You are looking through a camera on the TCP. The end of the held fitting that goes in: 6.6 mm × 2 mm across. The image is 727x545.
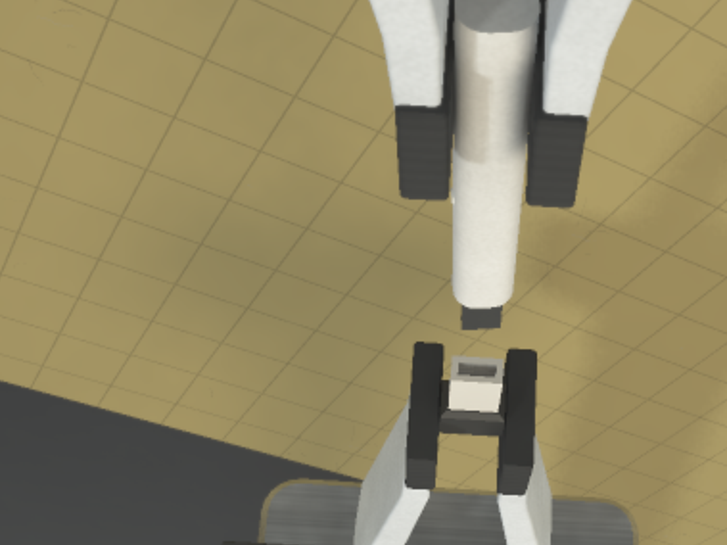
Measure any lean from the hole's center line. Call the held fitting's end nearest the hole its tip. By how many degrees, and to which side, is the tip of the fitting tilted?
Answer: 2° to the right
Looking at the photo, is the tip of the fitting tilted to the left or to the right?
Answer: To the right.
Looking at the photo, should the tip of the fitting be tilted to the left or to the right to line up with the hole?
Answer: To the left.
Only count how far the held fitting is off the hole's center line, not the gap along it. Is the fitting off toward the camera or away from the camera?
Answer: toward the camera
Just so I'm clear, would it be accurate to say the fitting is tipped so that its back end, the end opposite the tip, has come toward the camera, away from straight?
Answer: No
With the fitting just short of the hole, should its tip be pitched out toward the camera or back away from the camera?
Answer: Back away from the camera
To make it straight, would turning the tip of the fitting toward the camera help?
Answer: No
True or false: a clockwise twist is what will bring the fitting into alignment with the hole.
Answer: True
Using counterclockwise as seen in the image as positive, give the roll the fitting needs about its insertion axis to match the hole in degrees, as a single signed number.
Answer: -7
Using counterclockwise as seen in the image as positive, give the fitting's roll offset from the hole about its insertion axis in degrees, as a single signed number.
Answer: 7
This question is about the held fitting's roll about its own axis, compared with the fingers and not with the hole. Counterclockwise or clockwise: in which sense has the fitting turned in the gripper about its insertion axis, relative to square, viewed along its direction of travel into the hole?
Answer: Counterclockwise
